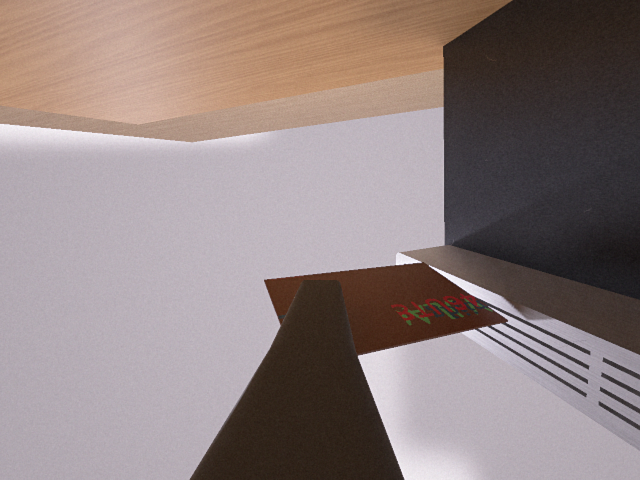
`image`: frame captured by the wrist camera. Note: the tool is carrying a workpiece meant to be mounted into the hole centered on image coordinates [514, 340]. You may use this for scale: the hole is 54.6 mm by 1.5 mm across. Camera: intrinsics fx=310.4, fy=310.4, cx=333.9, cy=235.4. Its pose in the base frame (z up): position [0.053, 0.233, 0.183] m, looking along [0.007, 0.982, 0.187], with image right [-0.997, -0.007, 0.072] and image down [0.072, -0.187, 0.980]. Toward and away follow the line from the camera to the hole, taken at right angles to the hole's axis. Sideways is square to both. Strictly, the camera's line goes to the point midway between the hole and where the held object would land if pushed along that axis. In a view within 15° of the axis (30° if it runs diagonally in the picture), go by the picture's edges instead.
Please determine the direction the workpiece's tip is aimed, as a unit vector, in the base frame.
[-0.92, 0.37, 0.08]
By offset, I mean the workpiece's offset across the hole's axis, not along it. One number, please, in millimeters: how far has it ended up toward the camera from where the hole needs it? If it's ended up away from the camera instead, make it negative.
-16 mm
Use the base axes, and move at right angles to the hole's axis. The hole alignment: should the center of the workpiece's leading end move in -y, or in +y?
-y
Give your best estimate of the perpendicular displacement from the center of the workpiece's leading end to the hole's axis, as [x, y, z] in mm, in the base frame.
[-8.0, -26.5, 13.8]
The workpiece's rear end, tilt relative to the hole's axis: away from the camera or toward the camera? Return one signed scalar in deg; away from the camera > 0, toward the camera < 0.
-7
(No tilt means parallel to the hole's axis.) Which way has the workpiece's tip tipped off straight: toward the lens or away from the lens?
Away from the lens, by 7°.
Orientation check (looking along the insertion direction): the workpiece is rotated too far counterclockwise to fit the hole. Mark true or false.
False
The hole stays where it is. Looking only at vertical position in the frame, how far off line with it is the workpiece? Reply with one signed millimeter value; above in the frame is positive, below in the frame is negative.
+26 mm
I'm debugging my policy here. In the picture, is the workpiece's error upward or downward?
Upward
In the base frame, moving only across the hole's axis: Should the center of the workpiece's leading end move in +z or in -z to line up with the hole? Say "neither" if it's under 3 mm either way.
+z
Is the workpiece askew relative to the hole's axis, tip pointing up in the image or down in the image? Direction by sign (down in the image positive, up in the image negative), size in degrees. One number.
1
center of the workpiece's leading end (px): (459, 287)
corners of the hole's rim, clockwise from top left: (467, 312), (585, 378), (584, 382), (467, 315)
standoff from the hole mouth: 4 mm
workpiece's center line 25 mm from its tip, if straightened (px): (412, 296)
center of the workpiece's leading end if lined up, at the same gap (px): (506, 342)
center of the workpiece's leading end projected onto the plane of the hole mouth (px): (466, 285)
